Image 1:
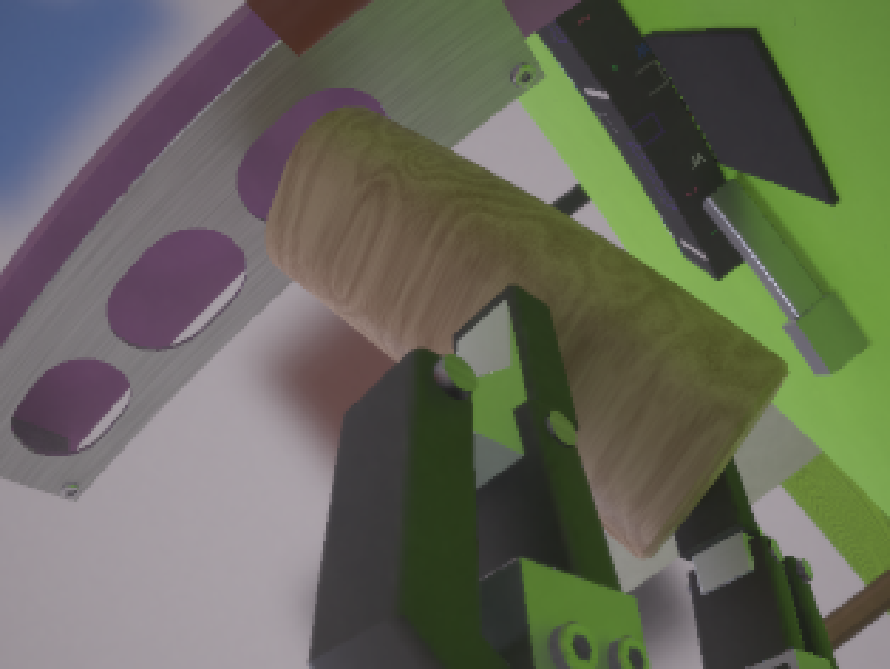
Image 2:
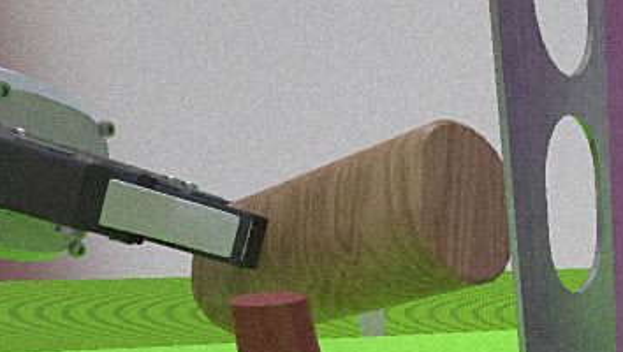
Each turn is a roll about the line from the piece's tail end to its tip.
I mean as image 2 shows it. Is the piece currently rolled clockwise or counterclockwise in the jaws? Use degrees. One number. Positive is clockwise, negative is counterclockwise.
16
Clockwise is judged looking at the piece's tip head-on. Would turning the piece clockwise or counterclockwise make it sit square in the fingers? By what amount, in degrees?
16° counterclockwise
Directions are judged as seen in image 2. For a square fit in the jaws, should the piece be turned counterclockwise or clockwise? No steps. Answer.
Counterclockwise
